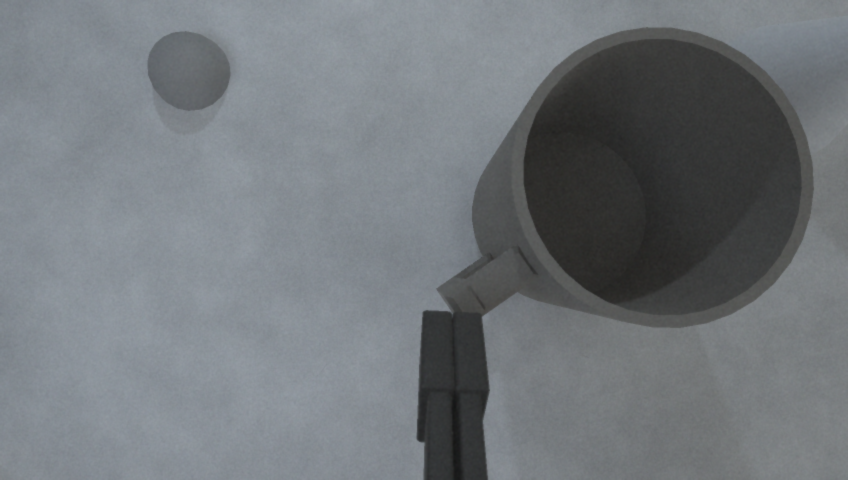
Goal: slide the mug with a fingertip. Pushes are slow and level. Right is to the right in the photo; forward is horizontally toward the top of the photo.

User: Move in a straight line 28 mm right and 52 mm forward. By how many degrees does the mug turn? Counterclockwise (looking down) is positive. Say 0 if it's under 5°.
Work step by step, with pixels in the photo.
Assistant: The push goes from (448, 340) to (543, 163).
In the photo, it goes mostly up.
The center of mass is at (579, 210). Projected to the push's height, it's at (637, 188).
The push's line passes left of the center of mass.
Pushing up, left of the center of mass, turns it clockwise.
Answer: -18

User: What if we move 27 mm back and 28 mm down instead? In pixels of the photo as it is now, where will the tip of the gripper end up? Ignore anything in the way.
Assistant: (443, 407)

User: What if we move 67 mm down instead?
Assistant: (438, 317)

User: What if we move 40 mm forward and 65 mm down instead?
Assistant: (438, 224)

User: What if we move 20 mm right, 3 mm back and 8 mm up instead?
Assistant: (524, 357)
